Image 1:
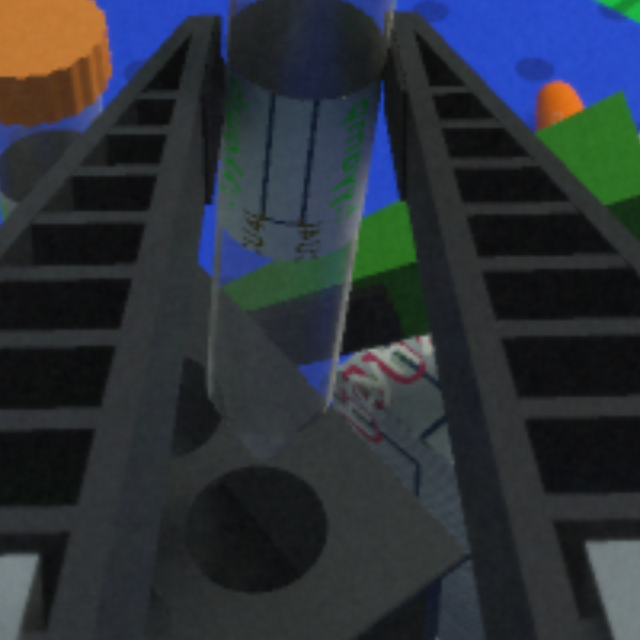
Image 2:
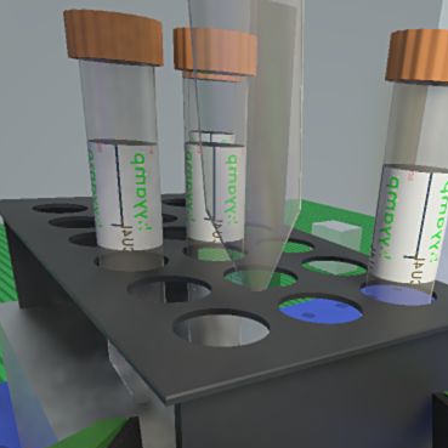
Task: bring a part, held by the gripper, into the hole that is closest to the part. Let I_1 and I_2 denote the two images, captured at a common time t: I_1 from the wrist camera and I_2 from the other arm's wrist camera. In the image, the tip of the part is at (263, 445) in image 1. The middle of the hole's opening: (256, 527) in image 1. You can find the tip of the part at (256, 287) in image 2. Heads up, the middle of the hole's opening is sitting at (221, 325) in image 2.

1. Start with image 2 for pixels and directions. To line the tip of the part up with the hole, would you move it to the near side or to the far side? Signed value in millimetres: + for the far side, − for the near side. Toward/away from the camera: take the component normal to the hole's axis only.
2

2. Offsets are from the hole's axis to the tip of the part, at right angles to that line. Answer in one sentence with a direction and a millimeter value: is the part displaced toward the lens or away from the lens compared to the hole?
It is displaced 2 mm toward the lens.
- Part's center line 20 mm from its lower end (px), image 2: (252, 189)
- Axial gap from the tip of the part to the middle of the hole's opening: 10 mm
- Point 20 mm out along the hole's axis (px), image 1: (251, 445)
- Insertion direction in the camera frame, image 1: [0.01, 0.80, 0.60]
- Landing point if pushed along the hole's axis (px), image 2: (254, 330)

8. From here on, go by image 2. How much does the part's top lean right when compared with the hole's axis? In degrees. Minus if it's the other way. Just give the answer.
-4

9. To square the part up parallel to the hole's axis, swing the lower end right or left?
Left
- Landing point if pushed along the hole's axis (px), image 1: (265, 484)

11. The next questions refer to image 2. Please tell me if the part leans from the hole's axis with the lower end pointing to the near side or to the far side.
Far side
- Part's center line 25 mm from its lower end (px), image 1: (274, 344)
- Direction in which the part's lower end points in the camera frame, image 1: [-0.09, 0.76, 0.65]
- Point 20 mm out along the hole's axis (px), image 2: (222, 235)
